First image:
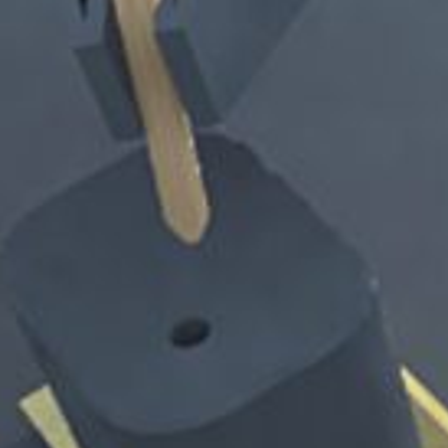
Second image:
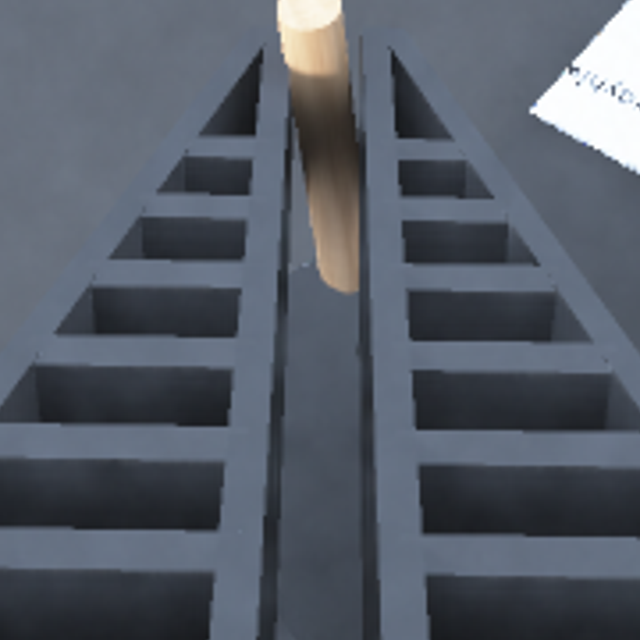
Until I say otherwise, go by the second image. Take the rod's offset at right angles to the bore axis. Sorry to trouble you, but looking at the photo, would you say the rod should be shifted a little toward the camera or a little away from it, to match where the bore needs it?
away
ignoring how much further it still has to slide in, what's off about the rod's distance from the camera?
it's too close
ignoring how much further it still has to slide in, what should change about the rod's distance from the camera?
make it farther
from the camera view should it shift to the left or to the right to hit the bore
to the right
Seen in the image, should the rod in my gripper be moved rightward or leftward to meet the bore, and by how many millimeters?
Rightward, 3.5 mm
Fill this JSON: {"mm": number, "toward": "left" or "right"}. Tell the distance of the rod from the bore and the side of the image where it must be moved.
{"mm": 3.5, "toward": "right"}
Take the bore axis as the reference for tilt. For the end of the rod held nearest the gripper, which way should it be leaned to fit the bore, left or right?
right
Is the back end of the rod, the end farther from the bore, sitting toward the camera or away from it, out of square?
Toward the camera
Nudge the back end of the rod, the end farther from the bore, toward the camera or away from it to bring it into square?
Away from it
